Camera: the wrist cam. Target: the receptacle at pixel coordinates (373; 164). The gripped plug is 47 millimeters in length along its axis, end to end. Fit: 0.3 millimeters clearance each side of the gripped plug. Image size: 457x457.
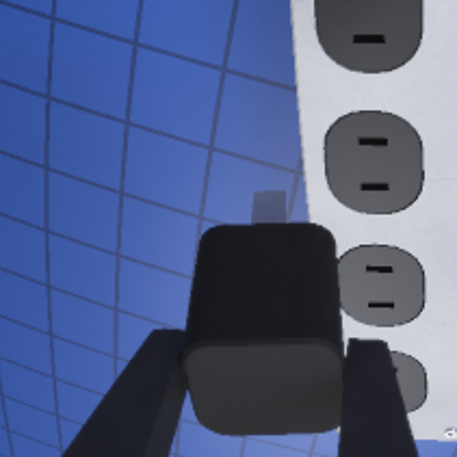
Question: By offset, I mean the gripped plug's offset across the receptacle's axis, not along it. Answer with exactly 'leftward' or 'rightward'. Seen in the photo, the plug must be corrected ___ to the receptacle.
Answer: rightward
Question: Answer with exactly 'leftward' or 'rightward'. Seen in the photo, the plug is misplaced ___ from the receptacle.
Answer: leftward
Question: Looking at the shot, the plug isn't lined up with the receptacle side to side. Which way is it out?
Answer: Left
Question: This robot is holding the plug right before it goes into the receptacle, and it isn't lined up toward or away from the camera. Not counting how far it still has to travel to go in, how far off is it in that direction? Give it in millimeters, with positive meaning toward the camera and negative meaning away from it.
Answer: +2 mm
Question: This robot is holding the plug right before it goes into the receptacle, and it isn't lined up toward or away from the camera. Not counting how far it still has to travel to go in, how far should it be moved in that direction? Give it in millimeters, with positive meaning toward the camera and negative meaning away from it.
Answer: -2 mm
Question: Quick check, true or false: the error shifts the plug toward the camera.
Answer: True
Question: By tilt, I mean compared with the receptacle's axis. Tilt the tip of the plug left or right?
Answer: Right
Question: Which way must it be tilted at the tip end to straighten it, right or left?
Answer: right
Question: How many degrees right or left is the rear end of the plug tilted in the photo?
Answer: 9° right.
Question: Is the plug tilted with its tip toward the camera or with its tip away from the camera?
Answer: It's tilted 3° with its tip away from the camera.
